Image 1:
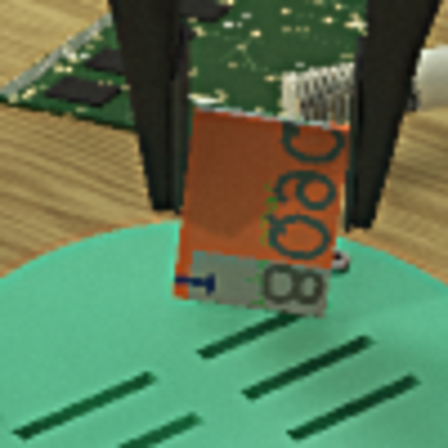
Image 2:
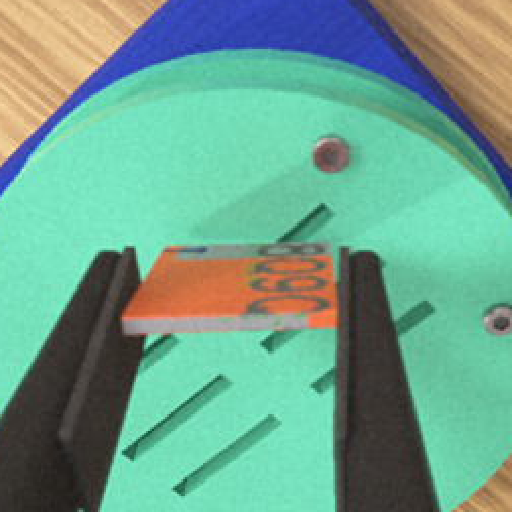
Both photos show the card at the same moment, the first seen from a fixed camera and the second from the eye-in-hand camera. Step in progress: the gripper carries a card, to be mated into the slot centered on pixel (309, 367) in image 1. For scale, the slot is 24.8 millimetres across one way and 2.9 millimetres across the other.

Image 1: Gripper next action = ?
Swing the card's back end 3.0° left and 15.7° to the near side, pivoting on its leading end. Roll it 42.1° counterclockwise, as seen from its back end. Move the card 10.1 mm right and 11.5 mm to the near side. Then slide it straight in.

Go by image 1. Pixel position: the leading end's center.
[248, 305]

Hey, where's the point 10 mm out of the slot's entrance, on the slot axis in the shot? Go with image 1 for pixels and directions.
[313, 317]

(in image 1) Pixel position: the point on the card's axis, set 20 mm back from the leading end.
[264, 189]

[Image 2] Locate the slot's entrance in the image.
[321, 305]

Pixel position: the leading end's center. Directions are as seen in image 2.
[248, 249]

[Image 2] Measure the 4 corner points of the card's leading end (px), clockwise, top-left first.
[165, 245], [329, 240], [330, 254], [165, 259]

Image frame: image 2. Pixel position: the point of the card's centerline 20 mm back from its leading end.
[238, 290]

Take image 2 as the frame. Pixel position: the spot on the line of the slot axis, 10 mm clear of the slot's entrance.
[320, 344]

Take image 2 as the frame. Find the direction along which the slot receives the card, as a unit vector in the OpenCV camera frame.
[-0.02, -0.47, 0.88]

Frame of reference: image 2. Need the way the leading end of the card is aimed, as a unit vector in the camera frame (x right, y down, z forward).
[-0.06, -0.21, 0.97]

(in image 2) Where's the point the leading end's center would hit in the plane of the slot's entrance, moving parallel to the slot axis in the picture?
[249, 243]

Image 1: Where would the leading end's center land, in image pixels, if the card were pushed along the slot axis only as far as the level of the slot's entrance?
[248, 315]

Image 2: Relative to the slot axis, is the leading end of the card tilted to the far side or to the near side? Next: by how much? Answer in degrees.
16.0° to the far side
